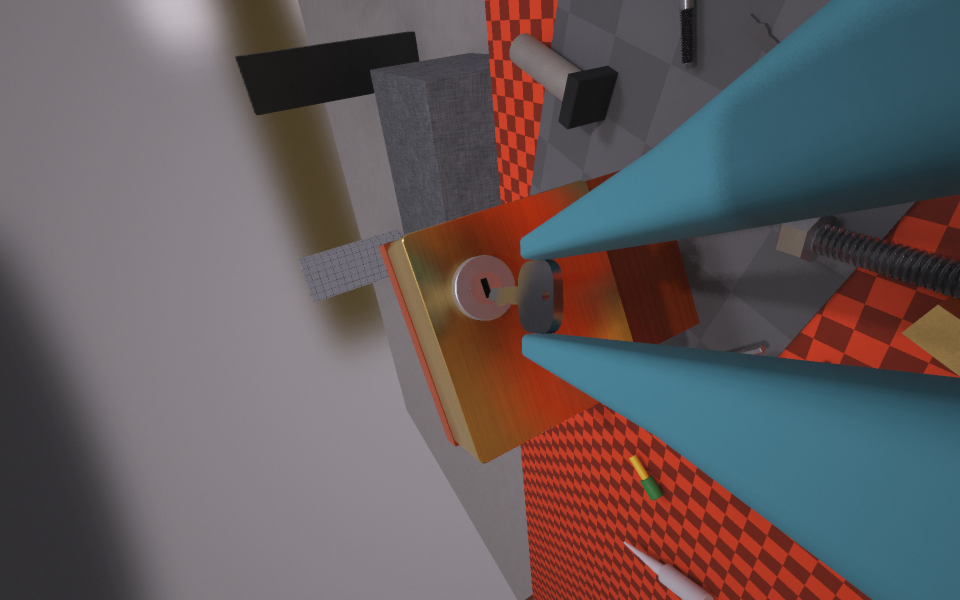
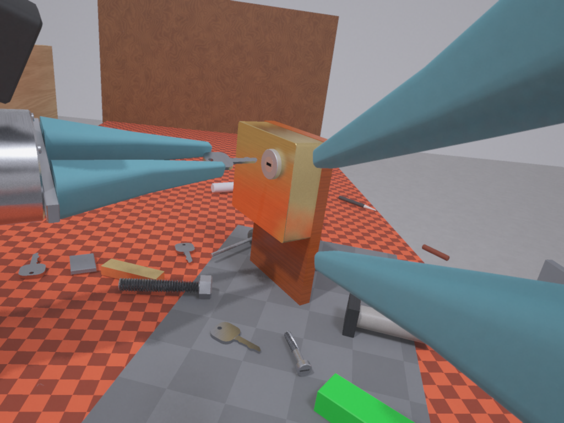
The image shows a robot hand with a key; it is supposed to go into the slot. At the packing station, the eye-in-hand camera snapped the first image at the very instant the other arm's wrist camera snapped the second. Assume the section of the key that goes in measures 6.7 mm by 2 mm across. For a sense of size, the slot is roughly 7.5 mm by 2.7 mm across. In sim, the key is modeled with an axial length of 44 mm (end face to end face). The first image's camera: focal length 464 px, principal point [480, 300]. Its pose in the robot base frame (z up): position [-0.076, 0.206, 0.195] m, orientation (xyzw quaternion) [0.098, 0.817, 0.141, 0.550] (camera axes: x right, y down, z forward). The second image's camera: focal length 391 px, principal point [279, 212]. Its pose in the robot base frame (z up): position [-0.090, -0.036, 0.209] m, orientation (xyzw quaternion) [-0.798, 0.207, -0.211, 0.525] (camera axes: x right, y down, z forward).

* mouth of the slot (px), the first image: [486, 287]
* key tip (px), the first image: [491, 297]
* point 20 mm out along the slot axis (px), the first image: [509, 286]
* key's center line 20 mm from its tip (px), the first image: [517, 297]
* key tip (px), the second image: [256, 159]
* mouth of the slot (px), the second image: [268, 164]
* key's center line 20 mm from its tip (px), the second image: [234, 160]
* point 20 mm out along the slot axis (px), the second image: [247, 165]
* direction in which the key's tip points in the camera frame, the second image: [0.82, -0.11, 0.55]
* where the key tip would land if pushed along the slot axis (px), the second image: [267, 159]
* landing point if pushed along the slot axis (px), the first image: [480, 298]

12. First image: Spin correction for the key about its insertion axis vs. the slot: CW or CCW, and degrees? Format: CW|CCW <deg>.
CCW 19

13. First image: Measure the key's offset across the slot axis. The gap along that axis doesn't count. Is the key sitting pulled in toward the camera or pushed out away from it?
Pulled in toward the camera, 2.7 mm.

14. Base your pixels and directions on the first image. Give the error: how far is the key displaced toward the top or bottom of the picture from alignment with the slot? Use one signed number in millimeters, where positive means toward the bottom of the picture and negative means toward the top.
+3.8 mm

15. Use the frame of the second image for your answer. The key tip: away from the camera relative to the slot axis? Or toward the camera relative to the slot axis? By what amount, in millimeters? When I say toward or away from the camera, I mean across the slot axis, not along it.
1.7 mm away

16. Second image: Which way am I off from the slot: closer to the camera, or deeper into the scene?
Deeper into the scene.
